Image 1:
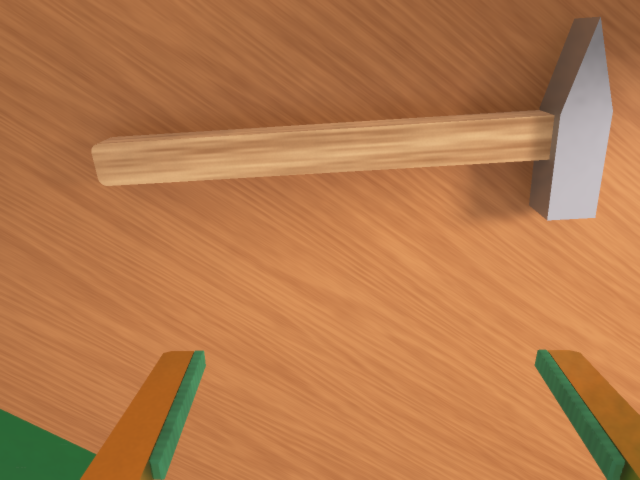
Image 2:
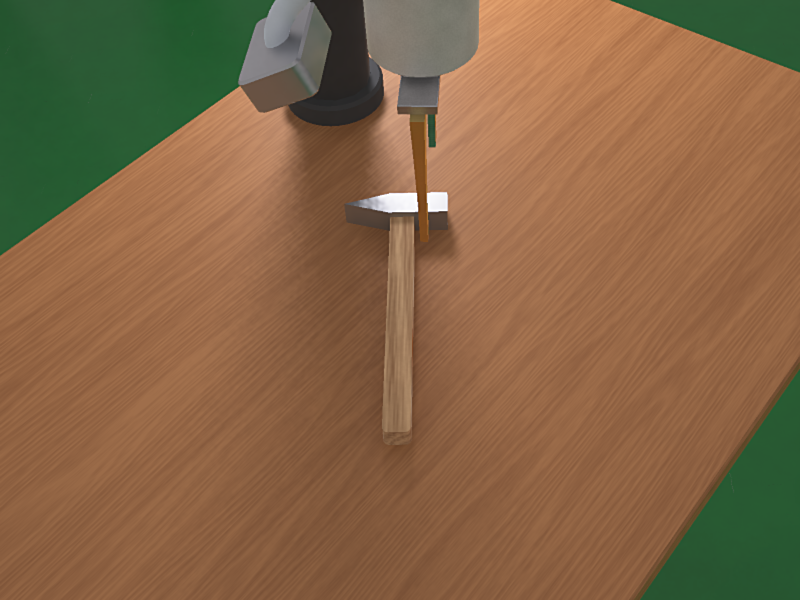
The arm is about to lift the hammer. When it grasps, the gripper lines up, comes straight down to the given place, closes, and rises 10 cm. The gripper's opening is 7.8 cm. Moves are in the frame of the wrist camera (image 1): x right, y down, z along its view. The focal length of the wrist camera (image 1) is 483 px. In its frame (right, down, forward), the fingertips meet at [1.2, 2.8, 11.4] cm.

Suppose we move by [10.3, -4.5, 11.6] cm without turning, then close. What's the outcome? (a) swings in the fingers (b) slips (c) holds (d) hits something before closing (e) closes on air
c
